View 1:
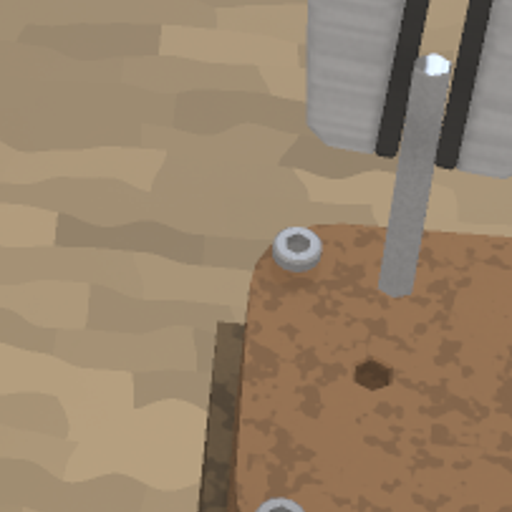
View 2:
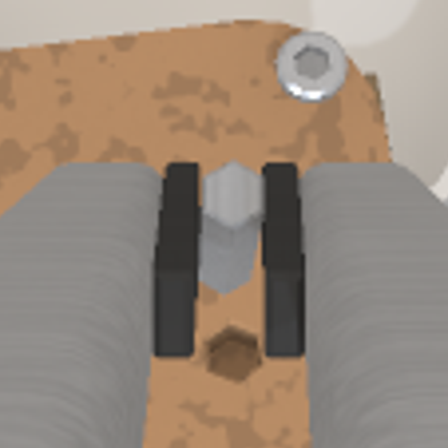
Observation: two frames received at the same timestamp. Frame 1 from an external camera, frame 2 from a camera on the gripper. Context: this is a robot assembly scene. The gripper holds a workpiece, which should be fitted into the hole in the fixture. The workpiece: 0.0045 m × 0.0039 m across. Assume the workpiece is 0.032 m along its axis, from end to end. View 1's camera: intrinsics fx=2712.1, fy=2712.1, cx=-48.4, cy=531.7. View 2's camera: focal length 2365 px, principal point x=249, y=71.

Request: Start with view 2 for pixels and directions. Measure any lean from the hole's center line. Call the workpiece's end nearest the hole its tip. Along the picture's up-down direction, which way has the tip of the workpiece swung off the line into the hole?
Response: Upward
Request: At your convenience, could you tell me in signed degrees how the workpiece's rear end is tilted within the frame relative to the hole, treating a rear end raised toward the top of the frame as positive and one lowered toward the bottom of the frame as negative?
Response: -9°
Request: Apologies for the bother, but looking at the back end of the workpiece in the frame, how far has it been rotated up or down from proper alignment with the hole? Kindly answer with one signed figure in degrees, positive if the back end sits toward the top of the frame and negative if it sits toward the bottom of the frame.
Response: -9°
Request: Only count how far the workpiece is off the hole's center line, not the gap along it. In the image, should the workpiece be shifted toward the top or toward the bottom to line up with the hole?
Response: Toward the bottom
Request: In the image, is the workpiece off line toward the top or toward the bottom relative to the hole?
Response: Toward the top
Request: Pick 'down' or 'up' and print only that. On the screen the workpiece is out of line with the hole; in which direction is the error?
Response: up
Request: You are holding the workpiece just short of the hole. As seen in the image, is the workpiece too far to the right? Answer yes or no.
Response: No
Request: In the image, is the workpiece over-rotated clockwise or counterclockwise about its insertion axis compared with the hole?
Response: clockwise
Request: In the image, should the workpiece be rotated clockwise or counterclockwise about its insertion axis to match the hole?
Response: counterclockwise
